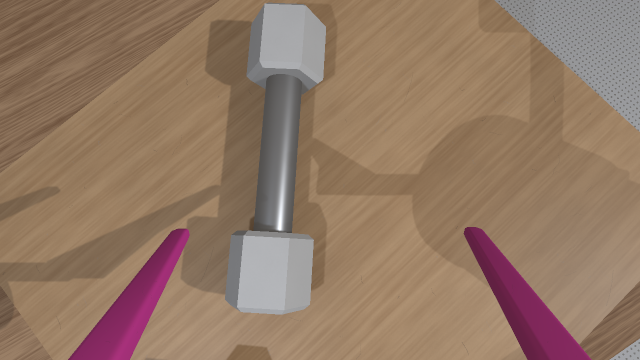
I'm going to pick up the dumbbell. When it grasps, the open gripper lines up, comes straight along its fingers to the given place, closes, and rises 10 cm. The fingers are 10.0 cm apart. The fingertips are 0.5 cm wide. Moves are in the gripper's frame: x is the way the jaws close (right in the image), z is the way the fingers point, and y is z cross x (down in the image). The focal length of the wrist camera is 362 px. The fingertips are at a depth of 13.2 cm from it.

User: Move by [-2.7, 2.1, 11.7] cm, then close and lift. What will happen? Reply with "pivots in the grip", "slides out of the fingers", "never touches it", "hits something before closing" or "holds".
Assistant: holds
